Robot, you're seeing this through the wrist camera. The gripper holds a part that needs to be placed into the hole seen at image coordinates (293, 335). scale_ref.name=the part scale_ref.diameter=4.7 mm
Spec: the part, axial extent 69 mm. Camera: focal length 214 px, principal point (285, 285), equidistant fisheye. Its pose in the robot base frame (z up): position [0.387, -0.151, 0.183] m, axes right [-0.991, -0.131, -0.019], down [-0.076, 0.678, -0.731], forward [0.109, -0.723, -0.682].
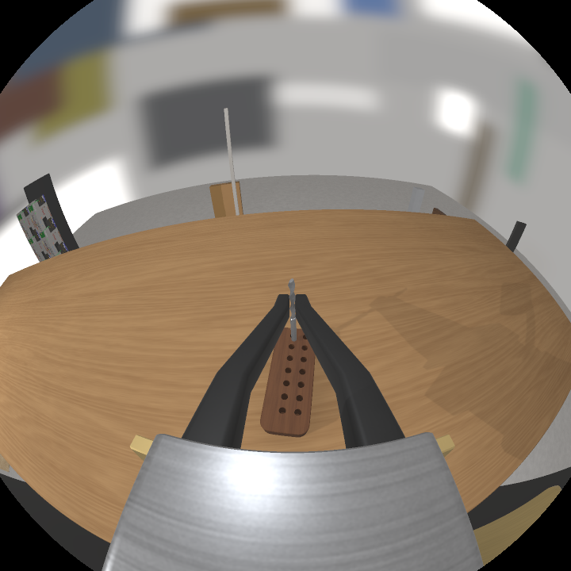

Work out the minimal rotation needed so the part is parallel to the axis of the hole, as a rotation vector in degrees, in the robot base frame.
[0, -2, 0]

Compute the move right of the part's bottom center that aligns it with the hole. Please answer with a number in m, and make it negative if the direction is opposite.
-0.001

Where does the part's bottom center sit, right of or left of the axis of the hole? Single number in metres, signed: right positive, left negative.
0.001

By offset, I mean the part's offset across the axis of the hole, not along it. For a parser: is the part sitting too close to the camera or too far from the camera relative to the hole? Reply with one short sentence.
It is too close to the camera.

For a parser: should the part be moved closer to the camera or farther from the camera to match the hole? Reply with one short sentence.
It should be moved farther from the camera.

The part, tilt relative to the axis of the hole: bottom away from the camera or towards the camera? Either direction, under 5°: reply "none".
none

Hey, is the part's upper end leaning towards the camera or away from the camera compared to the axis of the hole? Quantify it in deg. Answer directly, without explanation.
away, 0.6°

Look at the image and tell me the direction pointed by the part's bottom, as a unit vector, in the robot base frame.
[-0.04, 0.01, -1.00]
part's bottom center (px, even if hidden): (294, 339)
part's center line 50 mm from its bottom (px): (292, 300)
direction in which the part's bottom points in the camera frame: [0.06, 0.74, 0.67]
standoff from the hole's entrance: 0.003 m
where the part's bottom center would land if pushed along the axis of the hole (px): (294, 341)
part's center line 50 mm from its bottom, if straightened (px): (294, 301)
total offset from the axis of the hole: 0.006 m
